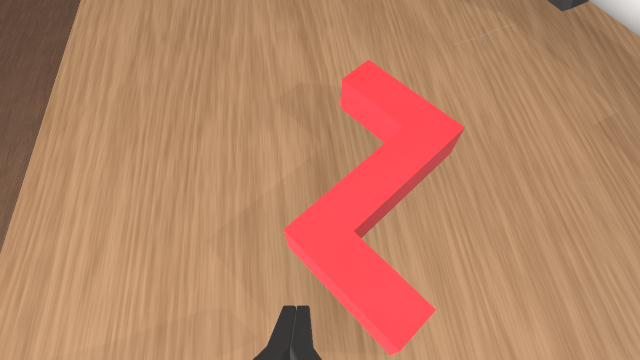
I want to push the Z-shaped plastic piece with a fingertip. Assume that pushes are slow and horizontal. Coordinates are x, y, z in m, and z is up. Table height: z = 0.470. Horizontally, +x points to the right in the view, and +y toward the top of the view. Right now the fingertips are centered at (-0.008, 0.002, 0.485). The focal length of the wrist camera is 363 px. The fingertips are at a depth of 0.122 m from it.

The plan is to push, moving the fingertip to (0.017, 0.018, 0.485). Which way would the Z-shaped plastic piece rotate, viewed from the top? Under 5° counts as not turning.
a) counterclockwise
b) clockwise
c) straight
a
